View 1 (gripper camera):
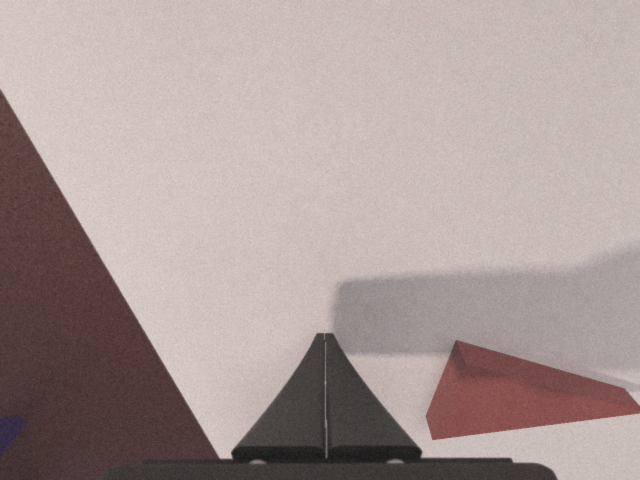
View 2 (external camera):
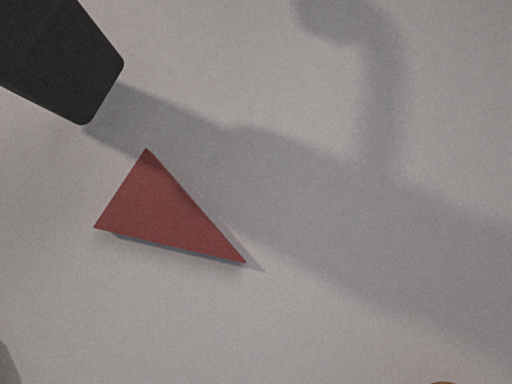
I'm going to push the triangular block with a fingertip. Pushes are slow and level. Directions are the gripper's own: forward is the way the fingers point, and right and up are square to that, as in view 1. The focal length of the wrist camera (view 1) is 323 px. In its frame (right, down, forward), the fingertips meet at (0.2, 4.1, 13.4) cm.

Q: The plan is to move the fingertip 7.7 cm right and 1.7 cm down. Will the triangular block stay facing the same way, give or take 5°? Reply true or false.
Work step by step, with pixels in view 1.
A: The push goes from (324, 337) to (499, 363).
In view 1, it goes mostly right.
The center of mass is at (507, 395).
The push's line passes above the center of mass.
Pushing right, above the center of mass, turns it clockwise.
Answer: false
